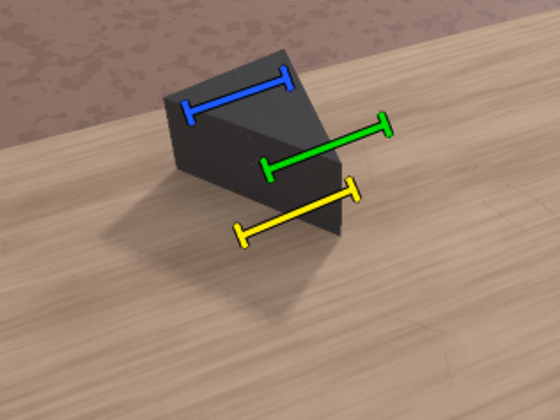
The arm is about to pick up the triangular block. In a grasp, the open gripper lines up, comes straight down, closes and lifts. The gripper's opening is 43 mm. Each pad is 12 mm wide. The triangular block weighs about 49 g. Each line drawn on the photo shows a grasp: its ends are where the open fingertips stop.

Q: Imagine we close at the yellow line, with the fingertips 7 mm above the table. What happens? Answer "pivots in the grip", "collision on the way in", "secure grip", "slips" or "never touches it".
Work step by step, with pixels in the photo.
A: Open fingertips: [240, 235] and [353, 189]
Way in: clear.
The fingers overlap it by 25 mm from their tips.
Width at the pads: 11 mm
Once gripped, the pads press on it about 20° from head-on.
Weight: about 49 g
Center of mass: [263, 136], 32 mm horizontally from the middle of where it's gripped
The pads can hold that.
Answer: secure grip
